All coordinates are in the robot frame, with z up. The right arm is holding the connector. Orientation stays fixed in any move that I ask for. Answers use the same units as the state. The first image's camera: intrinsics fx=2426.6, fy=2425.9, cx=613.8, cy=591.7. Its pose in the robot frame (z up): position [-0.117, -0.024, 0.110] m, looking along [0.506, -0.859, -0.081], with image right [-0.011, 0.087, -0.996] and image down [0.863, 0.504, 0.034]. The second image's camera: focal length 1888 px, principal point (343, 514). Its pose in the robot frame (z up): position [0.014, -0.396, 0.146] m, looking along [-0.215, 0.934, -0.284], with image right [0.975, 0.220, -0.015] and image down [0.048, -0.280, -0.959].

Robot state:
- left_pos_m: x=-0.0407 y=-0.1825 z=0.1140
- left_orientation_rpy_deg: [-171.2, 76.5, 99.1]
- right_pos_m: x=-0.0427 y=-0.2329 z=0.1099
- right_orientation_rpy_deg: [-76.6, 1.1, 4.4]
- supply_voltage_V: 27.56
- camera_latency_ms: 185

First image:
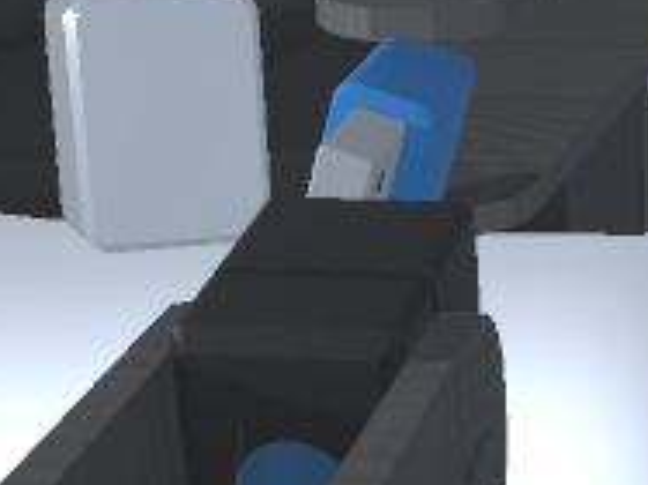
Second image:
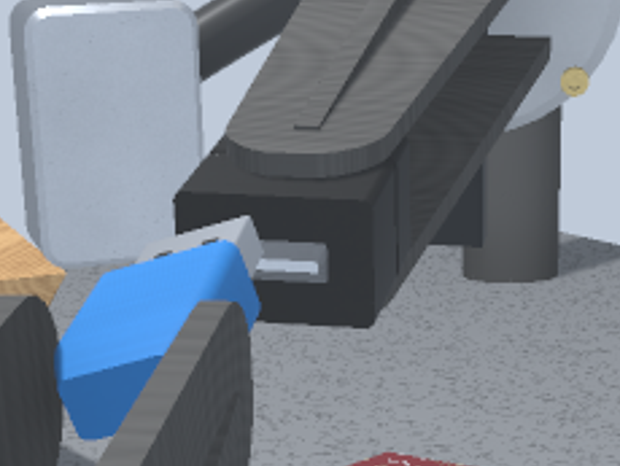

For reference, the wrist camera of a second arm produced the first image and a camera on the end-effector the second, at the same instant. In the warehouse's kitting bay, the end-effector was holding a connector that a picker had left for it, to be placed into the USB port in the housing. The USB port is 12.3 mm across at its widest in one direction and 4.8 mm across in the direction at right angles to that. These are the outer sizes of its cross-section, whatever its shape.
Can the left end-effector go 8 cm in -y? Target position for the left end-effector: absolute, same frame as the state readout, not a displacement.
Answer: x=-0.0407 y=-0.2625 z=0.1140
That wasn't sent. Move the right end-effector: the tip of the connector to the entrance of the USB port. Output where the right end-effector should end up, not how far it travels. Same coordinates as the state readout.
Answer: x=-0.0395 y=-0.2166 z=0.1061
